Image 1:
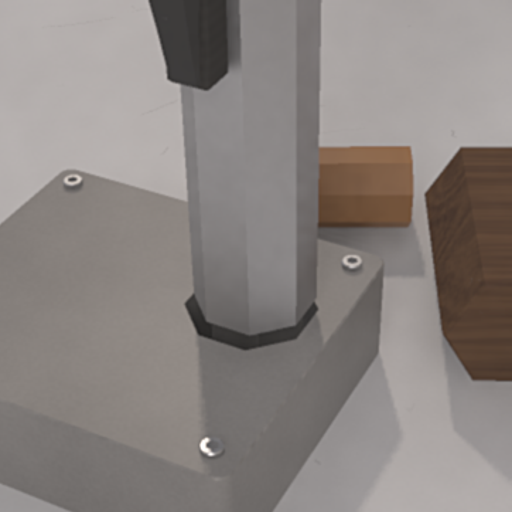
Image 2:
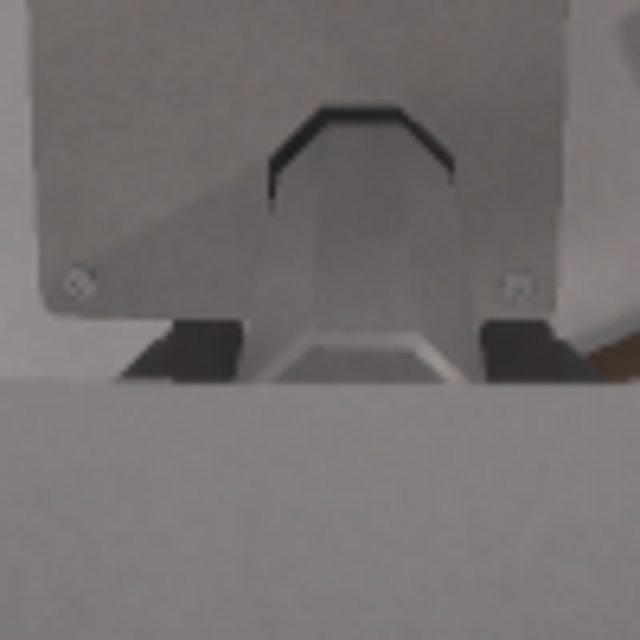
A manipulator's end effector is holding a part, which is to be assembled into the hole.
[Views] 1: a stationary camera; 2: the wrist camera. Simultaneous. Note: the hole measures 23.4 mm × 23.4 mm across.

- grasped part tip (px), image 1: (255, 299)
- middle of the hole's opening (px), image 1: (251, 306)
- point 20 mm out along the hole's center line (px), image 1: (249, 217)
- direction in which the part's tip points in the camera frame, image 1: [0.01, 0.76, 0.65]
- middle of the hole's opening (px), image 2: (361, 197)
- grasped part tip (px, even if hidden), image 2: (364, 204)
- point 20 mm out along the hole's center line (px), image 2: (360, 248)
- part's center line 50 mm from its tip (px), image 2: (362, 361)
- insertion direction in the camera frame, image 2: [-0.01, -0.16, 0.99]
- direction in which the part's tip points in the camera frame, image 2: [-0.01, -0.16, 0.99]
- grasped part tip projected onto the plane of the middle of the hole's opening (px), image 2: (365, 201)
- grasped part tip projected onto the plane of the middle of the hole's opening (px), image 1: (255, 305)
